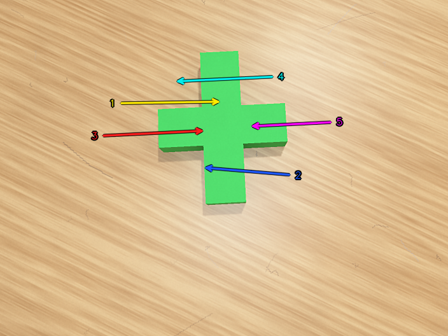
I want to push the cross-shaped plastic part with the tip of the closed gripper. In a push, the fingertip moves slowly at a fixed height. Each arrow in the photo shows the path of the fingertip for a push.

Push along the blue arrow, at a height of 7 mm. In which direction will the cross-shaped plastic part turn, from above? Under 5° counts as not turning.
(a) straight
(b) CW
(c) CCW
b
